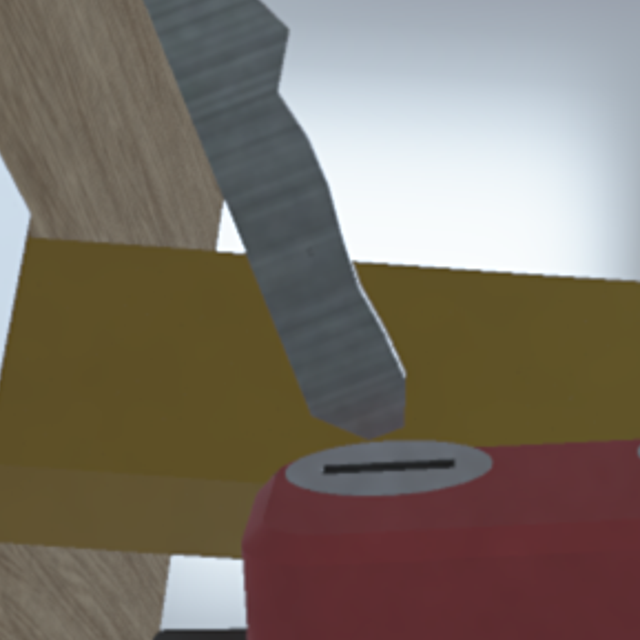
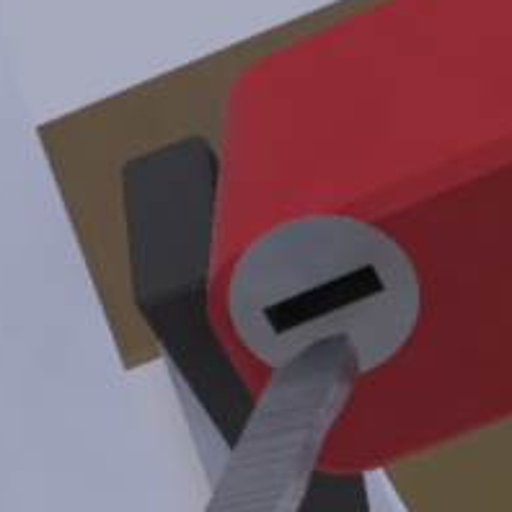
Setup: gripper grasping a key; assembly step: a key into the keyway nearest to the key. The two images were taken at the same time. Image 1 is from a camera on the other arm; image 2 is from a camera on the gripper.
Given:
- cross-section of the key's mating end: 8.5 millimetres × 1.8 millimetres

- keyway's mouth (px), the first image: x=389, y=467
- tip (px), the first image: x=386, y=430
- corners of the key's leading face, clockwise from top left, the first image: x=368, y=434, x=403, y=420, x=403, y=426, x=368, y=440
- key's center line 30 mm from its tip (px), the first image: x=220, y=13
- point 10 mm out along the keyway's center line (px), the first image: x=382, y=327
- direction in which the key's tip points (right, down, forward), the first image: [0.35, 0.92, 0.19]
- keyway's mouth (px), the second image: x=323, y=299
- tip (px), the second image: x=337, y=345
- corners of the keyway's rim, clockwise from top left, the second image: x=261, y=309, x=371, y=262, x=386, y=289, x=276, y=334
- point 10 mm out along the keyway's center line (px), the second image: x=323, y=368
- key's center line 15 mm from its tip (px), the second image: x=276, y=474
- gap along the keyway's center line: 3.2 mm
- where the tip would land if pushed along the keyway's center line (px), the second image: x=337, y=323
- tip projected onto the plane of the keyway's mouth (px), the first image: x=388, y=476
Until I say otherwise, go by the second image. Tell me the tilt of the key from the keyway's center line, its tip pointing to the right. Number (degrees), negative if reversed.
+17
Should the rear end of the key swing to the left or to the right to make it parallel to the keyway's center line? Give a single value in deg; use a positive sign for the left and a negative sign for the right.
-17
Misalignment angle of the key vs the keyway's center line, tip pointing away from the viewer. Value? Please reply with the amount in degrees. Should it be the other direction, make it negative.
-8
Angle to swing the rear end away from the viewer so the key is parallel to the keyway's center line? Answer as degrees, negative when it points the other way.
-8
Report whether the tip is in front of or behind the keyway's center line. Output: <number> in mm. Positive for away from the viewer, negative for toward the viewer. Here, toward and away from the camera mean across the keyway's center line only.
+2.1
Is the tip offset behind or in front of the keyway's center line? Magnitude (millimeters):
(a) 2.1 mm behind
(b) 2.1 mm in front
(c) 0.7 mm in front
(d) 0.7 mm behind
a
